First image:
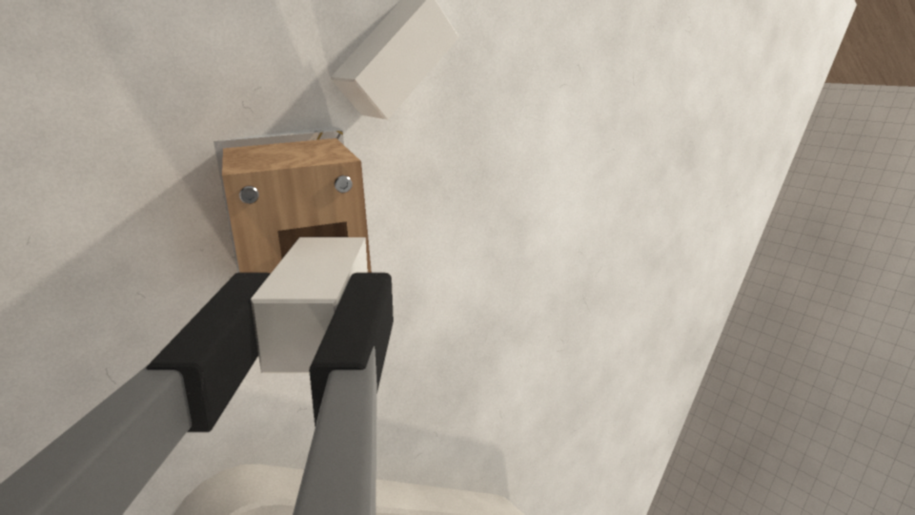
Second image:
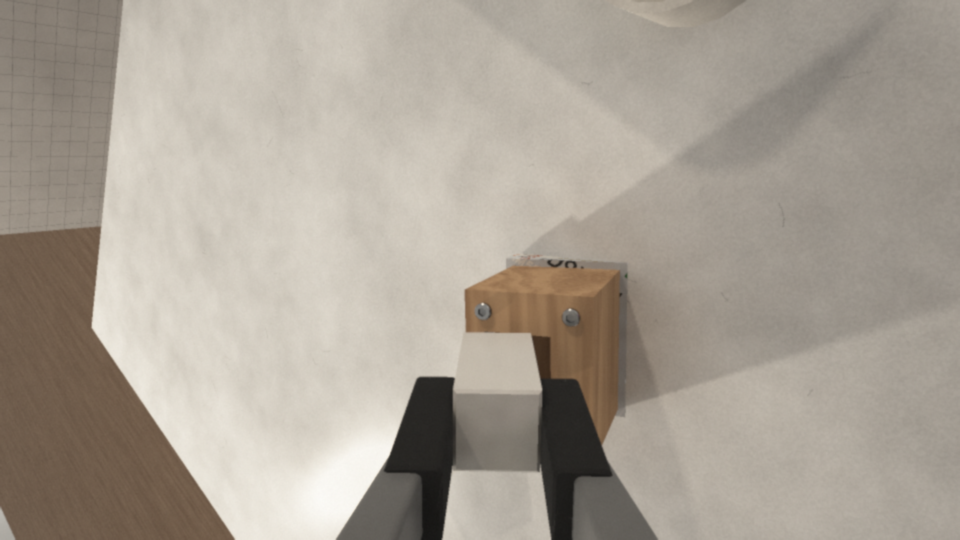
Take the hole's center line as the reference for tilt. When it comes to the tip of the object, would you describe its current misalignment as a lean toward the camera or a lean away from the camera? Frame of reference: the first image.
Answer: Away
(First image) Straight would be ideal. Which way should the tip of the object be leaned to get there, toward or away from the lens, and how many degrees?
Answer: Toward the lens, 6°
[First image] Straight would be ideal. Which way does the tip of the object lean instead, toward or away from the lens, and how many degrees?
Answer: Away from the lens, 6°
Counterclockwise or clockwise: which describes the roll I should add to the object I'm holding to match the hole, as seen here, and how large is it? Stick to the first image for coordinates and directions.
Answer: Counterclockwise, 2°.
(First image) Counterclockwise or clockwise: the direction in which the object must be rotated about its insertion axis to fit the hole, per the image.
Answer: counterclockwise
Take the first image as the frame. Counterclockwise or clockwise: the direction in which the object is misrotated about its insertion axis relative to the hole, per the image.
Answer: clockwise
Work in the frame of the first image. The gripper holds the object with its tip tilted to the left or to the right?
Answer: The tip is tilted to the right.
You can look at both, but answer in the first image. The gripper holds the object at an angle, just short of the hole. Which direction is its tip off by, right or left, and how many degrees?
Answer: Right, 19 degrees
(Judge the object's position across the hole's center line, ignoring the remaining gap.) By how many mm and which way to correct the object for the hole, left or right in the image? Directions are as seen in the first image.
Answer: 4 mm left
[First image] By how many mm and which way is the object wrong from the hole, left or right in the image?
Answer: 4 mm right
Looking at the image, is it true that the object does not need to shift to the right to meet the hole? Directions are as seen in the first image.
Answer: Yes
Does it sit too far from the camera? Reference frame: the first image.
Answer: Yes.
